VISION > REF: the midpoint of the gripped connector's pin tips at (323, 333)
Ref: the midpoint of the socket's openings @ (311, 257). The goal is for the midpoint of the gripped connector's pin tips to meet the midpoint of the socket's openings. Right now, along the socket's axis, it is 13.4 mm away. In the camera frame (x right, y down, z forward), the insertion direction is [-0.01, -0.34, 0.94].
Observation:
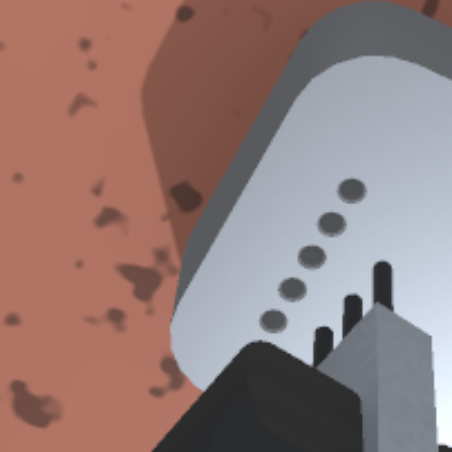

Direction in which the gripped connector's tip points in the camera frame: [0.01, -0.35, 0.94]
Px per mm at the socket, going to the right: 12.3
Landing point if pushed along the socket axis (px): (326, 228)

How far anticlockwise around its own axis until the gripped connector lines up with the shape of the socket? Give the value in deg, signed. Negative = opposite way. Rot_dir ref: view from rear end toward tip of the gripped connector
9

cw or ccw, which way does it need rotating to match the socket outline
ccw

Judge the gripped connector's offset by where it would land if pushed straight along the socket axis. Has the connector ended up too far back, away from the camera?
No

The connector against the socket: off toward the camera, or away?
toward the camera
